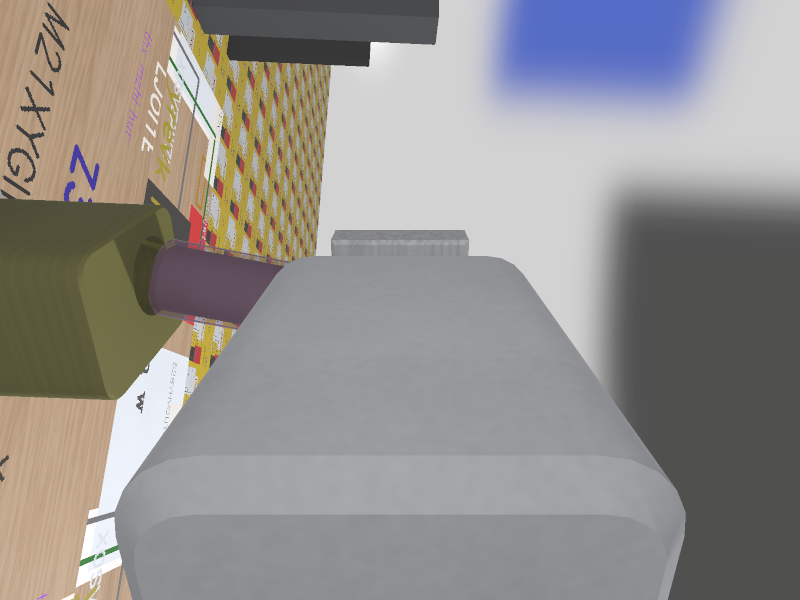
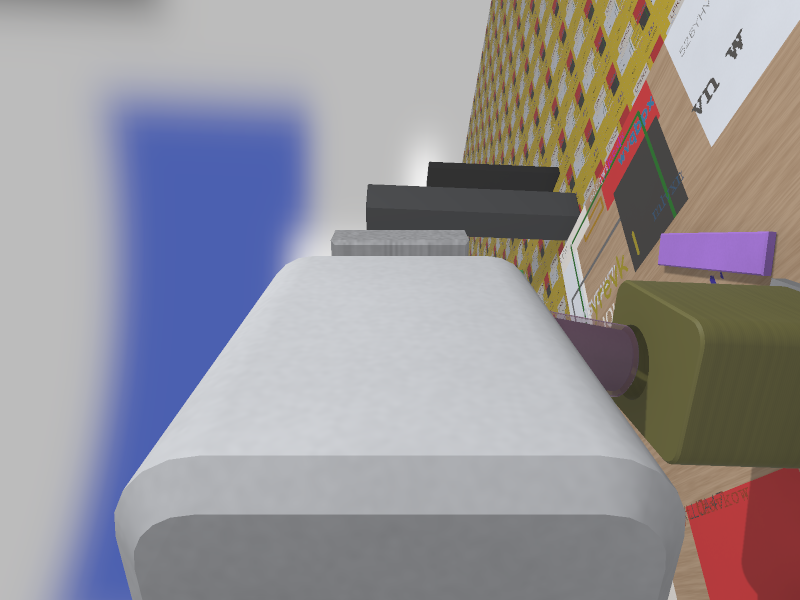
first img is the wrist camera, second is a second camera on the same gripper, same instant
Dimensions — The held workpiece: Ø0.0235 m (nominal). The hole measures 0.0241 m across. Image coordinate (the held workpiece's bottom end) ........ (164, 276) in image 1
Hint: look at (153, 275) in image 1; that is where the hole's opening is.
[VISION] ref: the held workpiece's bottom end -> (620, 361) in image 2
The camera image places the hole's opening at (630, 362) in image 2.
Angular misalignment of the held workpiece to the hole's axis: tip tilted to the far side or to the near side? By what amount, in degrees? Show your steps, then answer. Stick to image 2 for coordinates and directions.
If it were straight, the held workpiece would be seen about 66° from end-on
It's seen about 61° from end-on
Its back end leans 66 - 61 = 5° to the near side, so its tip points to the far side
So: Far side, 5°
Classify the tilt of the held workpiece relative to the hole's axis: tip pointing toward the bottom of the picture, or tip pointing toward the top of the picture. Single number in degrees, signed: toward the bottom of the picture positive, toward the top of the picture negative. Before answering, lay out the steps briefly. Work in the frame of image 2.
Tip at (620, 361)
10 mm back along its center line: (590, 355)
If it were straight, that would be at (589, 360)
The difference has a component of 4.2 px toward the top of the picture
At about 3.13 px/mm, that's 4.2 / 3.13 = 1.3 mm
Its back end leans asin(1.3 / 10) = 7° that way, so its tip points toward the bottom of the picture
So: +7
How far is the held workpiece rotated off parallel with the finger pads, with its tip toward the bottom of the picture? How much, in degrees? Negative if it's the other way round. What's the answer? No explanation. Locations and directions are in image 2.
+11
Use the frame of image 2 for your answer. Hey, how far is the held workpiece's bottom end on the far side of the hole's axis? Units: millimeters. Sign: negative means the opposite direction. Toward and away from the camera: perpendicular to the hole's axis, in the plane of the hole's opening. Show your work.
Image 2: tip at (620, 361), hole at (630, 362)
Image 1: tip at (164, 276), hole at (153, 275)
Let g be the gap along the axis, d the offset away from image 2's camera, and s the offset downward in image 2
s ≈ -0.1 mm
In image 2 it looks 2.9 mm out along the axis: 0.9 g + 0.43 d = 2.9
In image 1 it looks 0.2 mm across the axis (down is positive): -0.73 d - 0.68 s = 0.2
Solving: g = 3.3 mm, d = -0.2 mm
So: -0.2
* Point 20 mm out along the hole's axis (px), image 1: (220, 278)
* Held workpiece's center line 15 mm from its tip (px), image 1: (214, 286)
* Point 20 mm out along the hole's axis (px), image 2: (568, 359)
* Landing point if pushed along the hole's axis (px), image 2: (630, 361)
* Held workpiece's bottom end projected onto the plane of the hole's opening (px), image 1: (153, 276)
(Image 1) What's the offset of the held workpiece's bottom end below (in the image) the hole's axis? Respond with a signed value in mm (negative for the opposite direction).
+0.2
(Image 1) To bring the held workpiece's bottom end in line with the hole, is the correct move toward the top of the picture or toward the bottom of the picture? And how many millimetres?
Up, 0.2 mm
